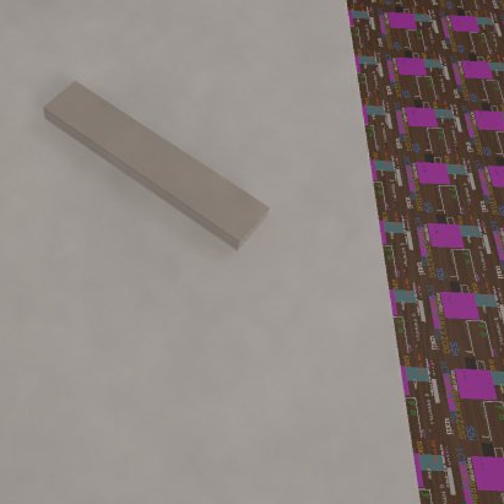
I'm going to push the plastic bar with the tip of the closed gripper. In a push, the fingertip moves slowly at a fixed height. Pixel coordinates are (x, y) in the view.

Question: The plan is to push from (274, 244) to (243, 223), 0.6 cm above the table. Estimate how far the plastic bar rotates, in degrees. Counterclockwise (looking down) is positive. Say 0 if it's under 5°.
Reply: 0
